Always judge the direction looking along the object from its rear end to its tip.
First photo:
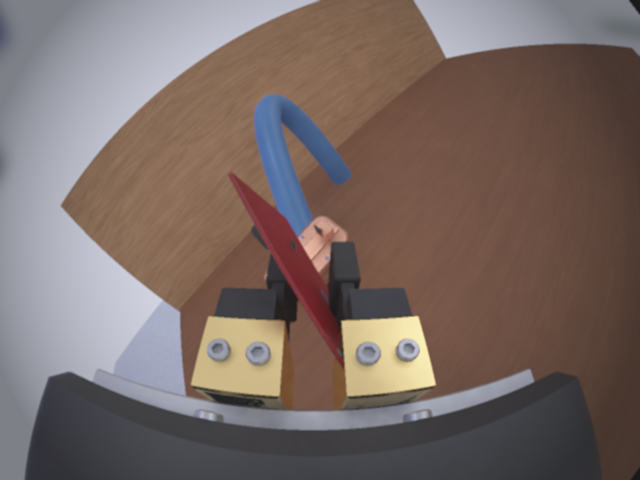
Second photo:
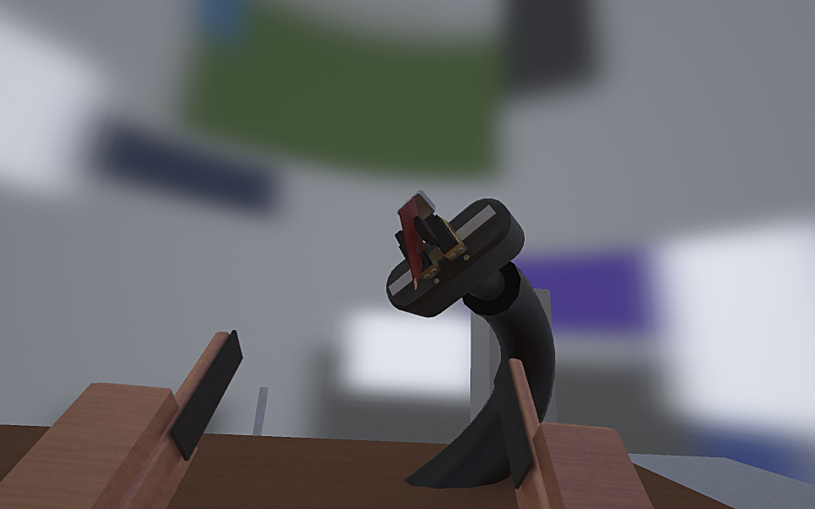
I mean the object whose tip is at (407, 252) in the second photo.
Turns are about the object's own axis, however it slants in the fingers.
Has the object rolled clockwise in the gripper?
no
